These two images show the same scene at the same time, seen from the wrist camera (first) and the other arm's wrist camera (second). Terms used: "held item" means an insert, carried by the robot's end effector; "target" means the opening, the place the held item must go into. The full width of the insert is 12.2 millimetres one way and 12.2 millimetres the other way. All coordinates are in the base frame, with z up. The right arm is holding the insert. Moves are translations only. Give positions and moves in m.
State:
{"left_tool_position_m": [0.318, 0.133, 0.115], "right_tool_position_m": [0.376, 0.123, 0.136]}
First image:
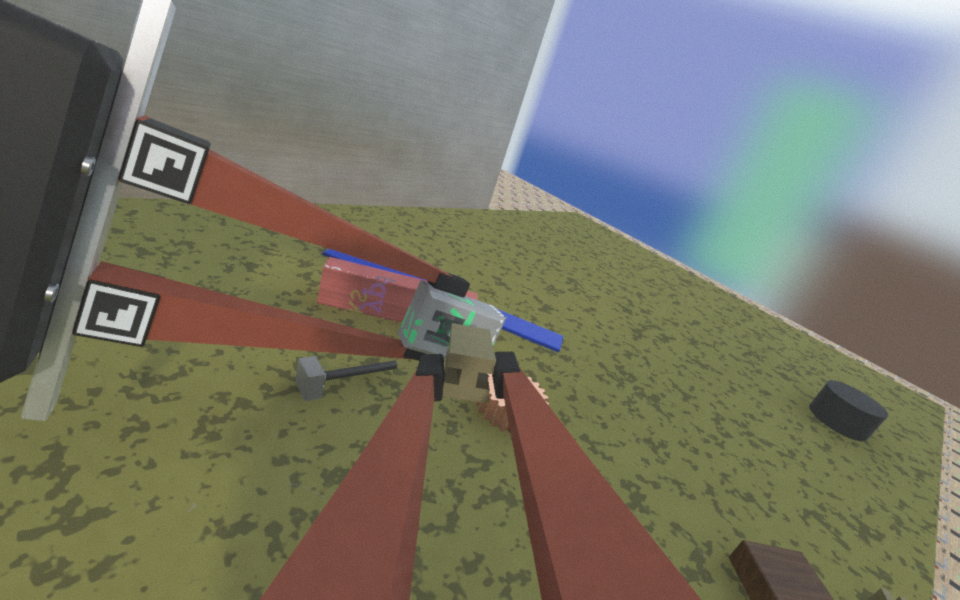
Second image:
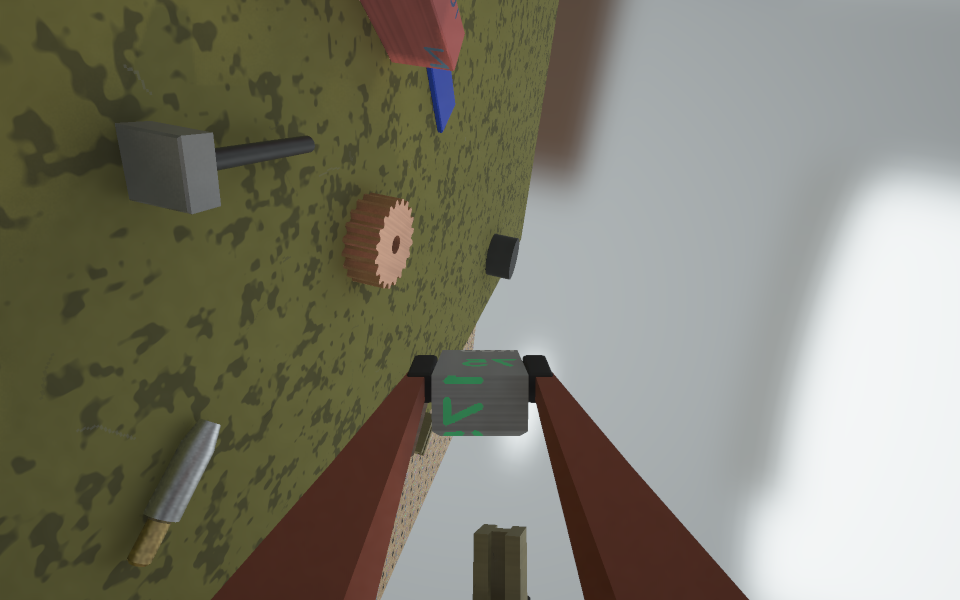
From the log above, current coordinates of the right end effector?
[0.376, 0.123, 0.136]

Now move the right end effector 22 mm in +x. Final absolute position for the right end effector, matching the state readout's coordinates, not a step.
[0.398, 0.123, 0.136]
